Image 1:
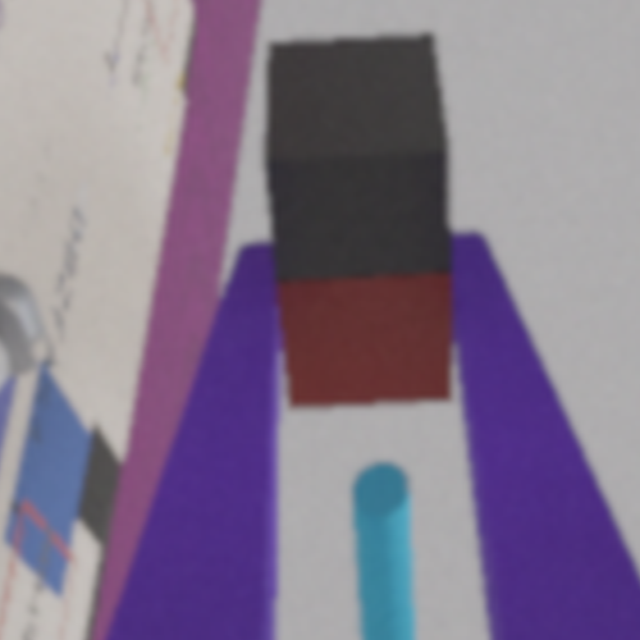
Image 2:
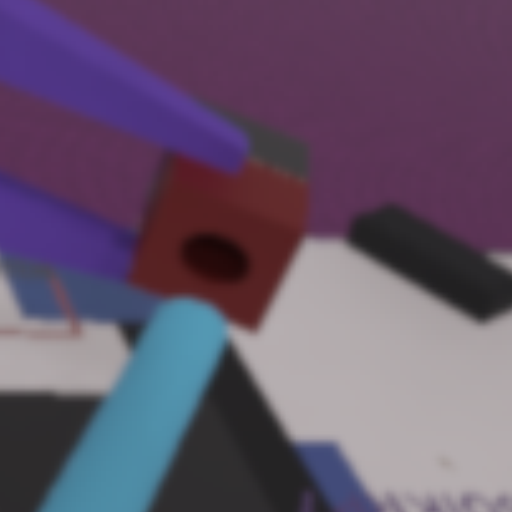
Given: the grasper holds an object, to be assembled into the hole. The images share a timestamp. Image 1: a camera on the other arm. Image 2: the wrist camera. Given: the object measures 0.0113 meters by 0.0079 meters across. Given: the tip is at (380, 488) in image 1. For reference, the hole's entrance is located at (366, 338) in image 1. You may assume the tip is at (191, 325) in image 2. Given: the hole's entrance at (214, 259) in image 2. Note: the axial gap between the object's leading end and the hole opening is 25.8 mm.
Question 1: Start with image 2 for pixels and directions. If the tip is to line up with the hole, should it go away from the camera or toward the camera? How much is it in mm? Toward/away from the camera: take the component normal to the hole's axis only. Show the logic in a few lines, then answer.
Image 2: tip at (191, 325), hole at (214, 259)
Image 1: tip at (380, 488), hole at (366, 338)
Let g be the gap along the axis, d the offset away from image 2's camera, and s the offset to the right in image 2
s ≈ -2.2 mm
In image 2 it looks 9.9 mm out along the axis: 0.44 g + 0.9 d + 0.01 s = 9.9
In image 1 it looks 20.2 mm out along the axis: 0.72 g - 0.19 d - 0.67 s = 20.2
Solving: g = 25.6 mm, d = -1.5 mm
Final answer: Away, 1.5 mm
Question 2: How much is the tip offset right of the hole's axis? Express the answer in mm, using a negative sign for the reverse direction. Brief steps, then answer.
Tip at (191, 325), hole at (214, 259)
Gap along the axis ≈ 25.8 mm
Pushed straight in, it lands at (202, 249)
Its miss has a component of 13.7 px left
Scale that way ≈ 6.3 px/mm
Offset = 13.7 / 6.3 = 2.2 mm
Final answer: -2.2
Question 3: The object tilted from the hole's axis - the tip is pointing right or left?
Right
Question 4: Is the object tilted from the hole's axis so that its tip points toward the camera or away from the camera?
Away
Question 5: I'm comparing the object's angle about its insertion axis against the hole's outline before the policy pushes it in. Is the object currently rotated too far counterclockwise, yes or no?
Yes.
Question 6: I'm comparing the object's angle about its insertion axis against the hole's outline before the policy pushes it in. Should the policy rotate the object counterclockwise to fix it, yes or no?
No.
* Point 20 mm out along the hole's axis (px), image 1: (372, 446)
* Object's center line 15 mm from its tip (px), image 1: (384, 572)
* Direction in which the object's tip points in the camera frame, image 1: [-0.05, -0.89, -0.46]
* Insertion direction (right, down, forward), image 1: [-0.04, -0.80, -0.60]
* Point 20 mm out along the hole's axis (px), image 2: (207, 317)
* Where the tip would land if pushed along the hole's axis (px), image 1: (373, 352)
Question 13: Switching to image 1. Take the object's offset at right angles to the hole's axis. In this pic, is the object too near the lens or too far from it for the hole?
Too near
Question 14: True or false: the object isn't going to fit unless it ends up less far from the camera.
False
